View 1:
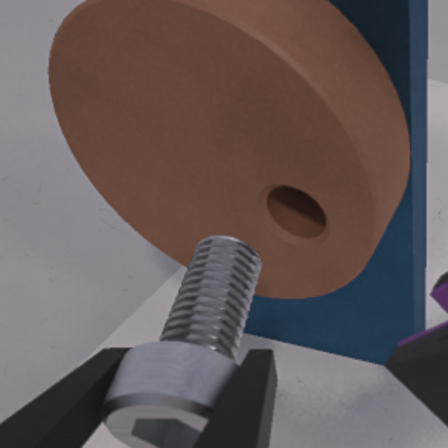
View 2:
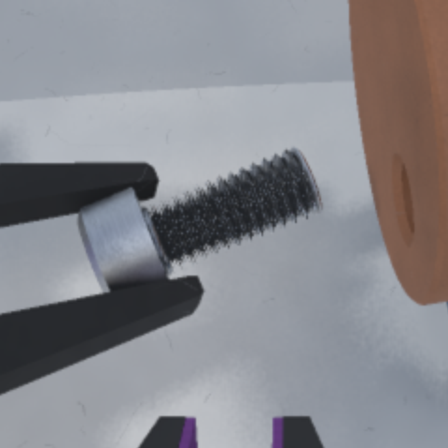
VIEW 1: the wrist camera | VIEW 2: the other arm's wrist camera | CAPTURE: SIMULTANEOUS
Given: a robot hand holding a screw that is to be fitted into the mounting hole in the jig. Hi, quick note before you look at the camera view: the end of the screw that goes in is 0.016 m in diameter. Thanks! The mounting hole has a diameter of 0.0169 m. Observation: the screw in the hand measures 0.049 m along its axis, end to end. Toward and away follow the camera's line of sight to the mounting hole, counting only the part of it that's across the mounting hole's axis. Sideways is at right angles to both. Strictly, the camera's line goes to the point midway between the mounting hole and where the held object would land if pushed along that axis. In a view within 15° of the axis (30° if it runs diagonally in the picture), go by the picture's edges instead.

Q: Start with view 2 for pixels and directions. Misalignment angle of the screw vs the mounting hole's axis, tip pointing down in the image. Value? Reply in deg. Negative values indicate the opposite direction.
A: -13.7

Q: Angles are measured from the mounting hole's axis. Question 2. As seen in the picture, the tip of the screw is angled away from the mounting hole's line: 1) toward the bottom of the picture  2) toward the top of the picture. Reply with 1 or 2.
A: 2

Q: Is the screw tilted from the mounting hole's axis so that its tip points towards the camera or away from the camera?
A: Away

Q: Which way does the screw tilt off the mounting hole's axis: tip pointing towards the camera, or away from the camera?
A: Away

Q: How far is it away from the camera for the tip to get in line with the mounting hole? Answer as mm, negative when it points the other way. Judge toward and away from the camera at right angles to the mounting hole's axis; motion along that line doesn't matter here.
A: -4

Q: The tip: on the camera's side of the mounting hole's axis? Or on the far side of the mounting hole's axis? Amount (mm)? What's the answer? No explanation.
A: 4 mm to the far side
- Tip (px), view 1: (229, 257)
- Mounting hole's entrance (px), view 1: (293, 217)
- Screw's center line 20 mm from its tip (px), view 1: (208, 319)
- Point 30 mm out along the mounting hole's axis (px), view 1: (238, 295)
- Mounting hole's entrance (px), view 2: (402, 199)
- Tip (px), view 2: (308, 179)
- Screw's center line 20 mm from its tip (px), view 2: (221, 214)
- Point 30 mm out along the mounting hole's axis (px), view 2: (262, 219)
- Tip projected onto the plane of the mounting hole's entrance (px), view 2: (394, 167)
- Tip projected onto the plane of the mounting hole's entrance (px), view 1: (265, 210)

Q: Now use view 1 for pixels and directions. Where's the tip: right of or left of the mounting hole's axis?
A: Left

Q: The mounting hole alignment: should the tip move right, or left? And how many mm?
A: 7 mm right
